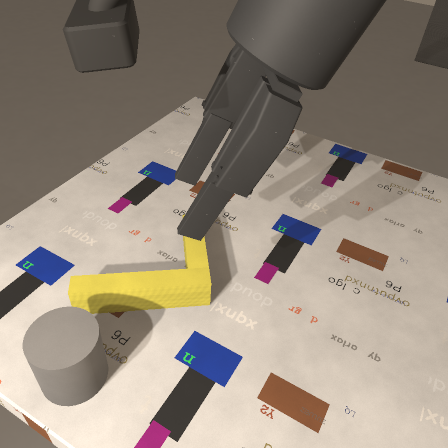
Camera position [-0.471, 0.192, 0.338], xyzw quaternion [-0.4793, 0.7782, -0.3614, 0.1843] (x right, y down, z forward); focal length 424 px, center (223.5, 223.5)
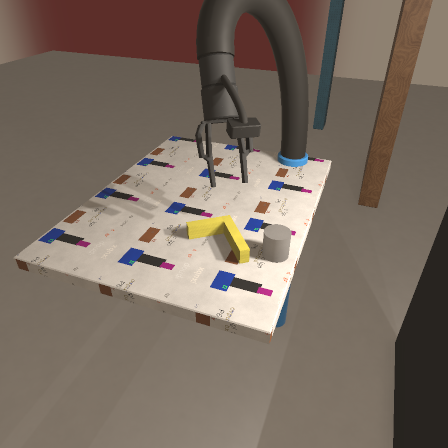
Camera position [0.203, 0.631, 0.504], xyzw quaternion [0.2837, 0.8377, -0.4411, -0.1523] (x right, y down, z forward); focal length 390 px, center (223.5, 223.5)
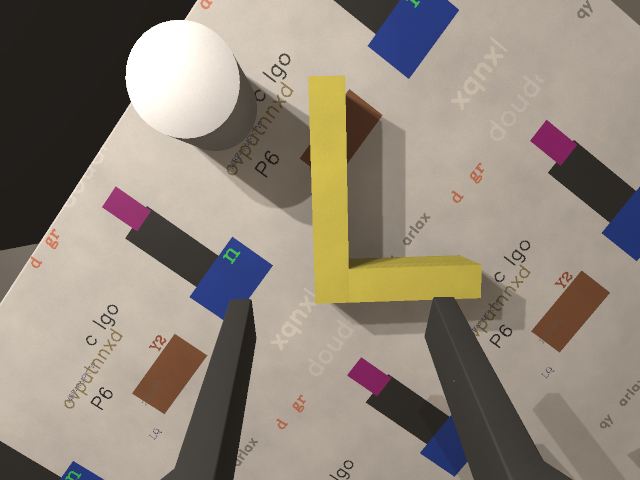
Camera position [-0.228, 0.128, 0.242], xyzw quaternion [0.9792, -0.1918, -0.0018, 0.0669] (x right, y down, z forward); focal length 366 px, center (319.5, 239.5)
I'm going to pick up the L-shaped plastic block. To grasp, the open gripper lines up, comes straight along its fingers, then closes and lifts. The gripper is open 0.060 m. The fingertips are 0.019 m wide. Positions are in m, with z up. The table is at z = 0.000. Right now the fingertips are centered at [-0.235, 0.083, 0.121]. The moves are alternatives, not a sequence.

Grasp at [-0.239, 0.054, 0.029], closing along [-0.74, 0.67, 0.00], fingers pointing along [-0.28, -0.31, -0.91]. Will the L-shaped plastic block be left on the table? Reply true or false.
true

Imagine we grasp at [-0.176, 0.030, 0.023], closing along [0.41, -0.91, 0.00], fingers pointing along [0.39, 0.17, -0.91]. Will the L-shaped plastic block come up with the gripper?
No

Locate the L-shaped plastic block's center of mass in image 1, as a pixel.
[163, 274]

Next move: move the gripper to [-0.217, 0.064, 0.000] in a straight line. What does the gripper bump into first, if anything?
The L-shaped plastic block

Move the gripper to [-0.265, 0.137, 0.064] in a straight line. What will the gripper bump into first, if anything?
Nothing

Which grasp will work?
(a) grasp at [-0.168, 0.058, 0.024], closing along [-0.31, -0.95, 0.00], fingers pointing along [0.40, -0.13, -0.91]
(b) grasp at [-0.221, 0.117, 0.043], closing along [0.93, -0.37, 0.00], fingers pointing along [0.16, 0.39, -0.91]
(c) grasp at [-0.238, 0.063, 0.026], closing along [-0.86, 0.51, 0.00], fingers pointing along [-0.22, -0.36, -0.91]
(a)

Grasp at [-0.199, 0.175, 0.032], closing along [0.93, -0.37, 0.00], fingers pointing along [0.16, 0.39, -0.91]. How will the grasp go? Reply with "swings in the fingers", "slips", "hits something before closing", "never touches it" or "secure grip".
secure grip

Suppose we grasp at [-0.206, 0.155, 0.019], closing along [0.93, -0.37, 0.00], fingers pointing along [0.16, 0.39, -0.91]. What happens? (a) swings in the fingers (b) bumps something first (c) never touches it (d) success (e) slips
d

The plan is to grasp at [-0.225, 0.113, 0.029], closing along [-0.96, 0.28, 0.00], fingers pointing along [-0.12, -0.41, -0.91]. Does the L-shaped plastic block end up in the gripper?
Yes

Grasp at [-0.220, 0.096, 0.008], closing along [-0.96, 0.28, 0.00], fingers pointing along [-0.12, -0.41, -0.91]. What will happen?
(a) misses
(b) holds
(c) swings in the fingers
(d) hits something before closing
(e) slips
b

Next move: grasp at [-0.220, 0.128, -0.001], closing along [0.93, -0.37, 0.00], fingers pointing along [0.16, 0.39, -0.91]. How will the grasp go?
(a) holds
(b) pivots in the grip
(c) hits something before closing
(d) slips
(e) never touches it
c

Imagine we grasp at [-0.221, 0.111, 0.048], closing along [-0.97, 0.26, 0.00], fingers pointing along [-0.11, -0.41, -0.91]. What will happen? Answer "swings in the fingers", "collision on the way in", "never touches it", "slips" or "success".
never touches it

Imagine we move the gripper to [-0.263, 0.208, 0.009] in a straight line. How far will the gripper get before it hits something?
About 0.103 m
